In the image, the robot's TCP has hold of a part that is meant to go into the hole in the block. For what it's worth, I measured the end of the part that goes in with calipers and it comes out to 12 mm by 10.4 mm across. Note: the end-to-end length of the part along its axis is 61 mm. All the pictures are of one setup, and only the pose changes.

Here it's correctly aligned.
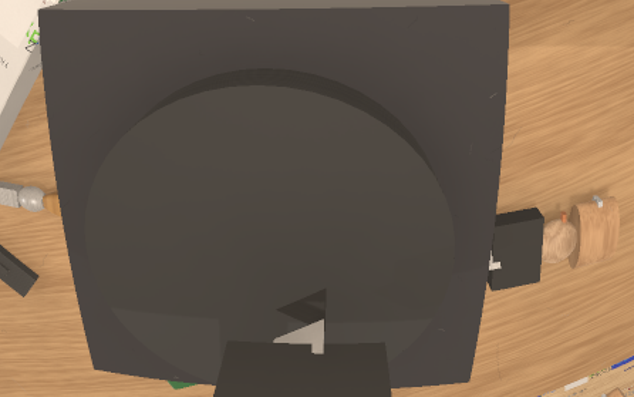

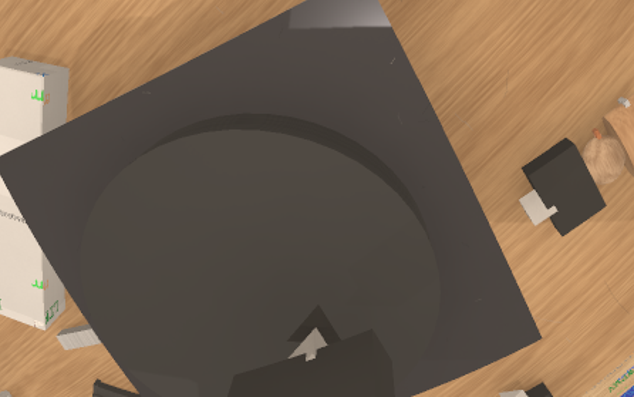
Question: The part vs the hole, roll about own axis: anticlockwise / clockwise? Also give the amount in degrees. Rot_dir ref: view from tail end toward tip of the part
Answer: 0°

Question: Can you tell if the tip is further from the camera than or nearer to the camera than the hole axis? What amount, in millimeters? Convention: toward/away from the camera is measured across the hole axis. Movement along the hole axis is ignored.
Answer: 0 mm
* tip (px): (314, 350)
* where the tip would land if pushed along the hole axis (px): (316, 330)

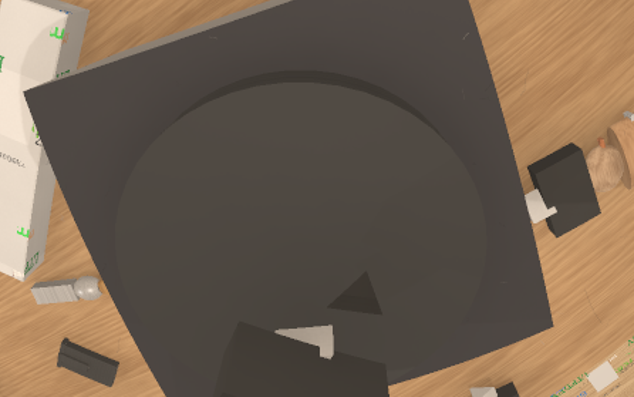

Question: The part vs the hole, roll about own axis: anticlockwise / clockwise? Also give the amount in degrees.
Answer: 41° clockwise

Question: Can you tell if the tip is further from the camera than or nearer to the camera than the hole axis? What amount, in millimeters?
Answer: 4 mm further
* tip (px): (306, 339)
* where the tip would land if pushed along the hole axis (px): (307, 314)

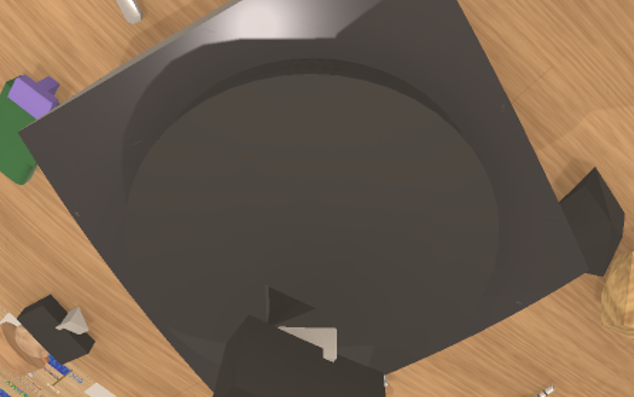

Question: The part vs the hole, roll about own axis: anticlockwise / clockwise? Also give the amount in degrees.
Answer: 29° anticlockwise
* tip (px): (307, 339)
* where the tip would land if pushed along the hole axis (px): (308, 308)

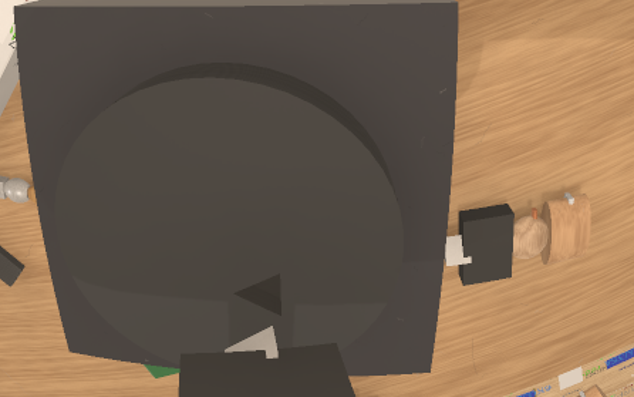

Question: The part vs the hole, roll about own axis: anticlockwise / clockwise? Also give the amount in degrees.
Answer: 0°

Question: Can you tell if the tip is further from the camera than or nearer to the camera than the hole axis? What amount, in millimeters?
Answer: 2 mm further
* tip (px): (257, 347)
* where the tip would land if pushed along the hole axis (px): (265, 301)

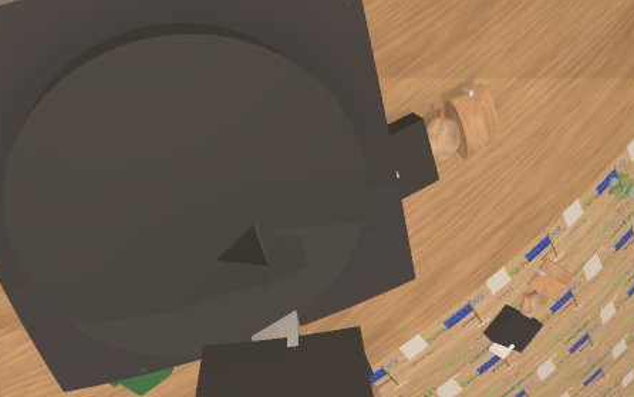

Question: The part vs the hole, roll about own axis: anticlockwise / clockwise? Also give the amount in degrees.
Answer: 4° clockwise

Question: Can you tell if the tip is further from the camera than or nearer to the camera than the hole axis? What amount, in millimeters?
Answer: 10 mm further
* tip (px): (284, 331)
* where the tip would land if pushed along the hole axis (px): (261, 282)

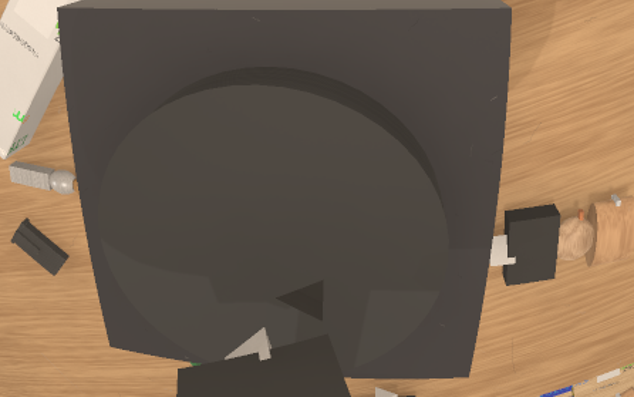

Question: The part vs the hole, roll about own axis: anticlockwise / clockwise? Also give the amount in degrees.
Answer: 12° anticlockwise

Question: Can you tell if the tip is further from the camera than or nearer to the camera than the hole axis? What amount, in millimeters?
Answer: 3 mm further
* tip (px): (255, 350)
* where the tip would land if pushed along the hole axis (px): (270, 301)

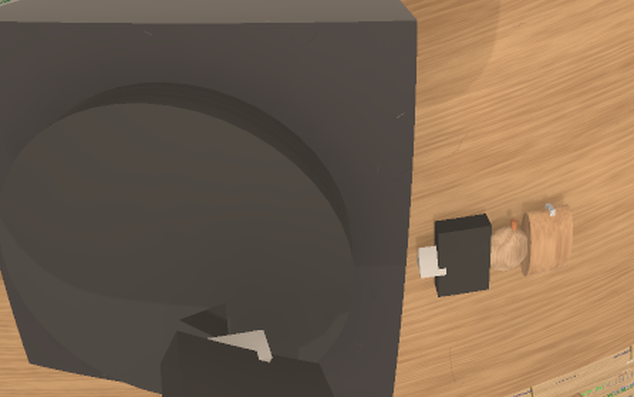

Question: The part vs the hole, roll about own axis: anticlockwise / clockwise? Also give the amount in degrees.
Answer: 26° clockwise

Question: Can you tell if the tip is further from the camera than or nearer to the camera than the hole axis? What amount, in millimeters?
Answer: 4 mm nearer
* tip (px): (236, 345)
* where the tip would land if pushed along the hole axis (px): (242, 318)
